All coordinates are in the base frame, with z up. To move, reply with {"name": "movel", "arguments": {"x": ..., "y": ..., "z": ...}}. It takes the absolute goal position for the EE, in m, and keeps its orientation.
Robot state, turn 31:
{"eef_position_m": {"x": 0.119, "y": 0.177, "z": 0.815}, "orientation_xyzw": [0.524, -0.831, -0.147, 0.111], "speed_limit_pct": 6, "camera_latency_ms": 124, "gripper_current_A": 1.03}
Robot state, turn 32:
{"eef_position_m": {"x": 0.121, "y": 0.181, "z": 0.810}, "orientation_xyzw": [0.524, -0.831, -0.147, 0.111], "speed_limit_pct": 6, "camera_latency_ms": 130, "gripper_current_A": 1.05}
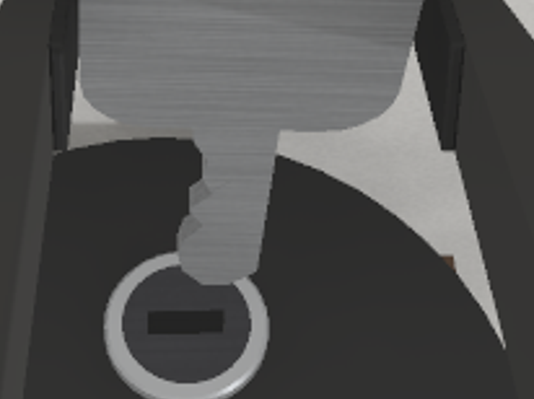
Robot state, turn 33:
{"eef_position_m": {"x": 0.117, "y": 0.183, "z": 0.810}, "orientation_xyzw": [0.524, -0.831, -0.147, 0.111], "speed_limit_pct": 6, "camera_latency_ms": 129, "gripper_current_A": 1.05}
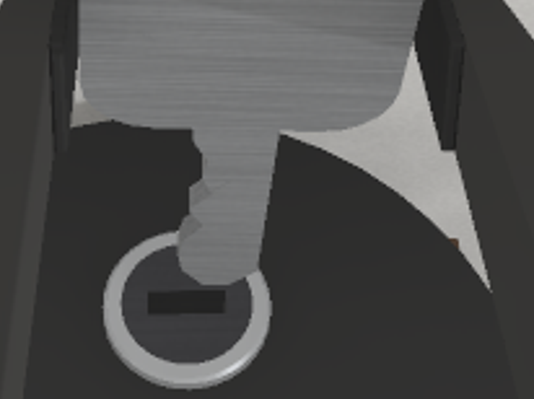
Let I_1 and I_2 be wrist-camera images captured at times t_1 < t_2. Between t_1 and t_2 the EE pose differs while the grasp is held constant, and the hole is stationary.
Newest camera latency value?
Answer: 129 ms
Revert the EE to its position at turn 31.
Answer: {"name": "movel", "arguments": {"x": 0.119, "y": 0.177, "z": 0.815}}
